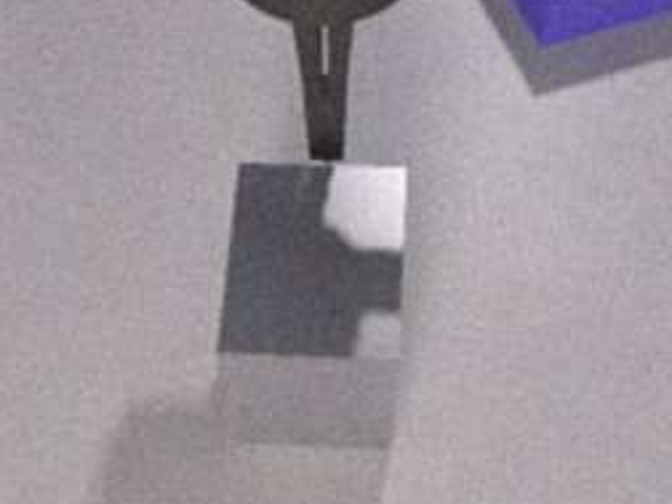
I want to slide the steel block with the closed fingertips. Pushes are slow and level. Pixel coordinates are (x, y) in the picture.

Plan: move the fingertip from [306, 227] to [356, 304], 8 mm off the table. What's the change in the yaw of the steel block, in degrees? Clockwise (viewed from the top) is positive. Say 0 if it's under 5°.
11

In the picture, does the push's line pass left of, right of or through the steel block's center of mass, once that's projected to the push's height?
Right of it

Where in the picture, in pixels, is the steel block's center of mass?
[317, 310]

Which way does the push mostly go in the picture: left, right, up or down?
down
